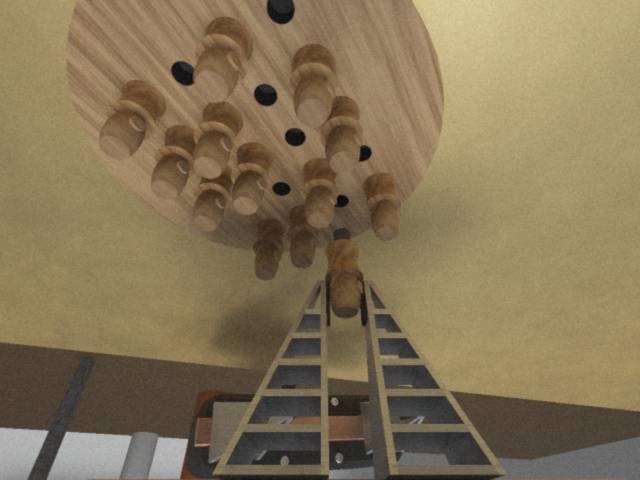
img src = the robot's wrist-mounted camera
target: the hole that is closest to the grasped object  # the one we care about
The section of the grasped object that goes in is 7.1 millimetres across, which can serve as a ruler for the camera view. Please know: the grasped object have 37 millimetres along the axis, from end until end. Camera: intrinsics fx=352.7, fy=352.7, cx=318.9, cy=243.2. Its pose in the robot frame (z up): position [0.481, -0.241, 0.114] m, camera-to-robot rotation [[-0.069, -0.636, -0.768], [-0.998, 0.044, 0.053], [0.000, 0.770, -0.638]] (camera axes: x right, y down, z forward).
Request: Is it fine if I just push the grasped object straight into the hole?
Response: Yes. It's lined up and straight, so push it straight in.
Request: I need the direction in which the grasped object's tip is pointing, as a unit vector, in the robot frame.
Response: [0.00, 0.00, -1.00]
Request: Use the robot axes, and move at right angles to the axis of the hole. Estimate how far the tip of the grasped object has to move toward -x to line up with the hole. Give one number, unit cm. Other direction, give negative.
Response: 0.0
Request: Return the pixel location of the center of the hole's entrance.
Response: [340, 201]
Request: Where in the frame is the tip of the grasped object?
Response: [341, 233]
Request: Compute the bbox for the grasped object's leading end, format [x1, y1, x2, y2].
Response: [333, 227, 350, 238]
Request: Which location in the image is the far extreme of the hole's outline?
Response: [340, 207]
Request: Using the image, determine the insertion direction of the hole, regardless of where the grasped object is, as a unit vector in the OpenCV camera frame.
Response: [0.00, -0.77, 0.64]
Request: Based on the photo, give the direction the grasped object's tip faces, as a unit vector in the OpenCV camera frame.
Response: [0.00, -0.77, 0.64]
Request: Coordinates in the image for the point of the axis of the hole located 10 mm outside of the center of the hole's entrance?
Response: [340, 217]
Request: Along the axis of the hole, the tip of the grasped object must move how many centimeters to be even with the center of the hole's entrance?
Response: 1.9 cm
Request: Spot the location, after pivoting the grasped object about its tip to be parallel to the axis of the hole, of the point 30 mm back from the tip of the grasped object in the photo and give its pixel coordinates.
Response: [345, 295]
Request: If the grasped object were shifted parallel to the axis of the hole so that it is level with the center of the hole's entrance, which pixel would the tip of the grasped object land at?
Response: [340, 201]
